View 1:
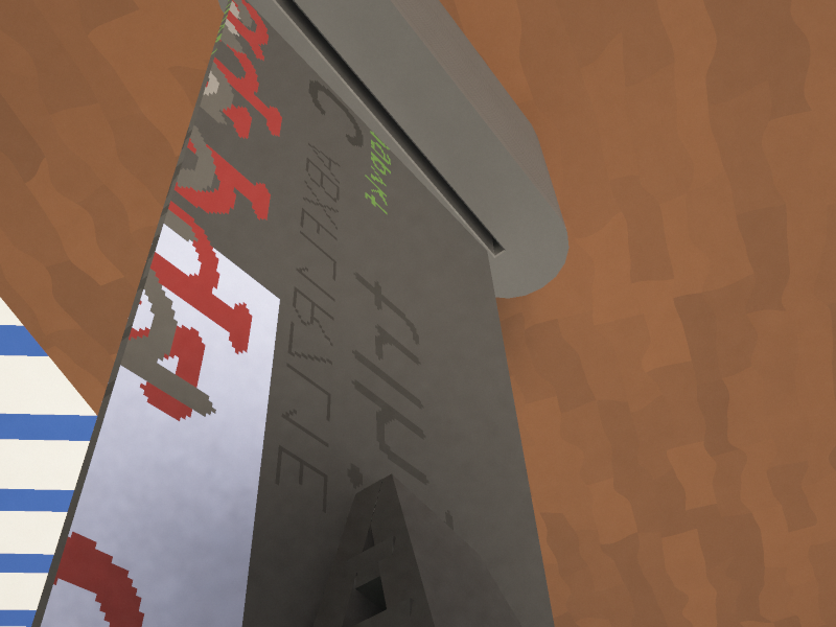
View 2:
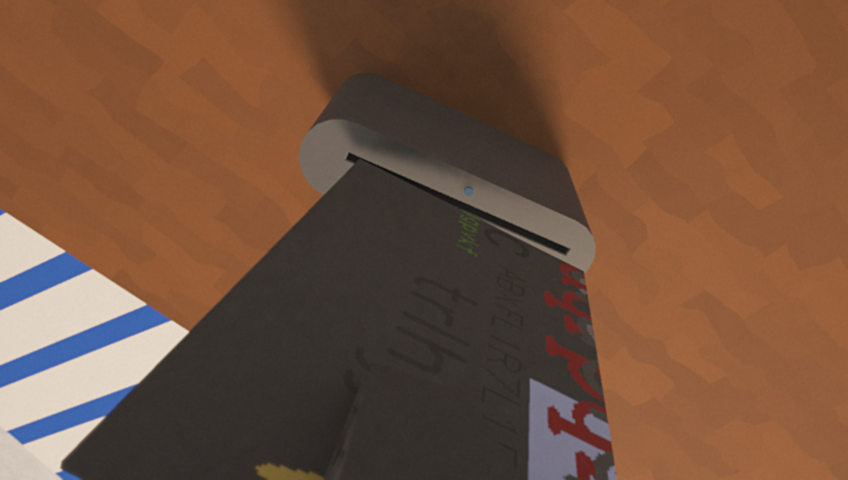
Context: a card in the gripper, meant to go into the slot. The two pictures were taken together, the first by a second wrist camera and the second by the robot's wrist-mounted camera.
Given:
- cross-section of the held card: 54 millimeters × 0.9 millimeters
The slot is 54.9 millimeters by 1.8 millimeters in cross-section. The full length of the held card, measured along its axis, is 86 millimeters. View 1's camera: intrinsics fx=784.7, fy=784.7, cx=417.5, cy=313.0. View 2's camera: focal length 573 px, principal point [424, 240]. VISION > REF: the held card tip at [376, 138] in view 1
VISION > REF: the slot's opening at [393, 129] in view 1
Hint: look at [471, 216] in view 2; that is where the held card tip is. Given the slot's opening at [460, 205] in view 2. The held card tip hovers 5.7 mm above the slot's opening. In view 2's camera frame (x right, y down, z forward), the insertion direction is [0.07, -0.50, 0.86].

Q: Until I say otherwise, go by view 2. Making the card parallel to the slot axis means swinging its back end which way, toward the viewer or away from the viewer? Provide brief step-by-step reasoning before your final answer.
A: If it were straight, the card would be seen about 28° from end-on
It's seen about 23° from end-on
Its back end leans 28 - 23 = 5° toward the viewer, so its leading end points away from the viewer
Answer: Away
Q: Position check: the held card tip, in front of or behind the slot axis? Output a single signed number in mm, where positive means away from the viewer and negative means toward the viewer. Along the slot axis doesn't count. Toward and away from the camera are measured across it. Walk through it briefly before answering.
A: View 2: leading end at [471, 216], slot at [460, 205]
View 1: leading end at [376, 138], slot at [393, 129]
Let g be the gap along the axis, d the offset away from view 2's camera, and s the offset to the right in view 2
s ≈ 2.4 mm
In view 2 it looks 2.3 mm out along the axis: 0.45 g + 0.89 d - 0.02 s = 2.3
In view 1 it looks 1.5 mm out along the axis: 0.38 g - 0.86 d - 0.34 s = 1.5
Solving: g = 5.6 mm, d = -0.2 mm
Answer: -0.2
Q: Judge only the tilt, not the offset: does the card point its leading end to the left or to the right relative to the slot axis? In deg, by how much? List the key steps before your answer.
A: Leading end at [471, 216]
50 mm back along its center line: [434, 352]
If it were straight, that would be at [472, 384]
The difference has a component of 38.2 px to the left
At about 7.22 px/mm, that's 38.2 / 7.22 = 5.3 mm
Its back end leans asin(5.3 / 50) = 6° that way, so its leading end points to the right
Answer: Right, 6°
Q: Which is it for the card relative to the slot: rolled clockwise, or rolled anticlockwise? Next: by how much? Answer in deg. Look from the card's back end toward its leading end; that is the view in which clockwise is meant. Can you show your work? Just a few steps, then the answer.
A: Across its leading end, its midline runs from [365, 163] to [577, 269]
Matched to the slot, that would run from [365, 163] to [577, 269]
So it's rolled about 0°
Answer: 0°
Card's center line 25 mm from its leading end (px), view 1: [378, 249]
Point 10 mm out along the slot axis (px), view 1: [391, 157]
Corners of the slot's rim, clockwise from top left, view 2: [350, 153], [567, 248], [563, 254], [347, 160]
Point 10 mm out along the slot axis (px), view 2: [460, 227]
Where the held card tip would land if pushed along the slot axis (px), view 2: [471, 204]
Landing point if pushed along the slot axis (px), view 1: [377, 123]
